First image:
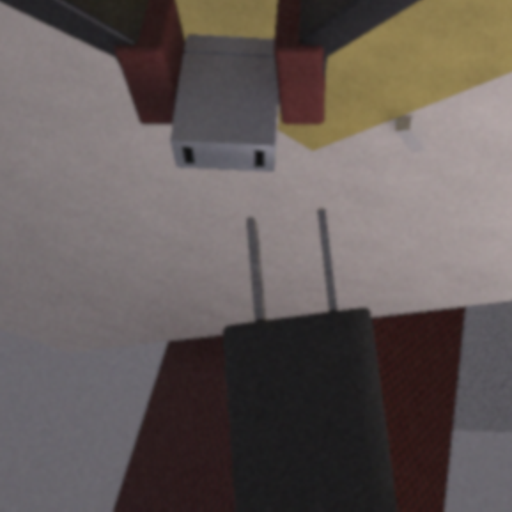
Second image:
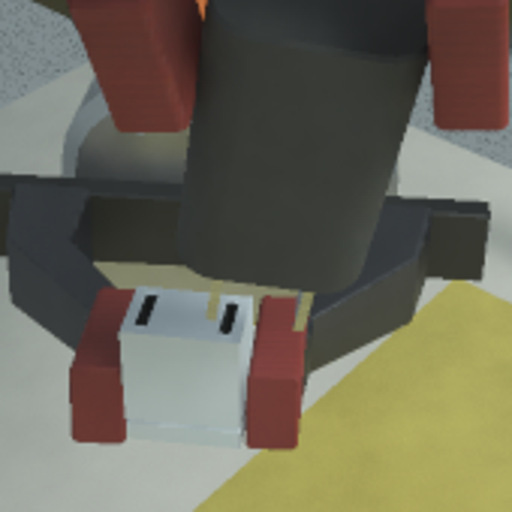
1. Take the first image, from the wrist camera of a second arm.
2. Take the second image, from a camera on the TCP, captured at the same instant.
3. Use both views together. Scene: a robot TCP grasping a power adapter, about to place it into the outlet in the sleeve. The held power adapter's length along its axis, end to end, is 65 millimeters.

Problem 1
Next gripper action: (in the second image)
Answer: Tilt the power adapter's back end 6° left and 15° to the far side, pivoting on its tip. Twist it 5° clockwise, as seen from its back end. Shift the power adapter 10.3 mm left and 8.2 mm to the far side. Then guide it straight in.
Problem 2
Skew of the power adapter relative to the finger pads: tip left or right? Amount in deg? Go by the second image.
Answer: left, 15°
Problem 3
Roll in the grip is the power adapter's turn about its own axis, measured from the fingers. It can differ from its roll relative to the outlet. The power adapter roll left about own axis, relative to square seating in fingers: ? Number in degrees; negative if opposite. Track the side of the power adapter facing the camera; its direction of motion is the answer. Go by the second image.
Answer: 0
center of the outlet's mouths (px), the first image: [224, 157]
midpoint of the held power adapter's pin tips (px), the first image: [286, 215]
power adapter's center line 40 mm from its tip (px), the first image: [311, 457]
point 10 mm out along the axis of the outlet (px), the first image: [218, 208]
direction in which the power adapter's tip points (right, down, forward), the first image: [-0.13, -0.94, 0.32]
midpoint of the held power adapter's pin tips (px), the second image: [257, 308]
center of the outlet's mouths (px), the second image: [187, 314]
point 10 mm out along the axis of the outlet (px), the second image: [186, 265]
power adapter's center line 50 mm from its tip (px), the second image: [306, 84]
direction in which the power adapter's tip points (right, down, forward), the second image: [-0.25, 0.67, 0.69]
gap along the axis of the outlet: 8.2 mm
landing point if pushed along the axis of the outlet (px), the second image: [256, 348]
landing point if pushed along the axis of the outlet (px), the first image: [288, 174]
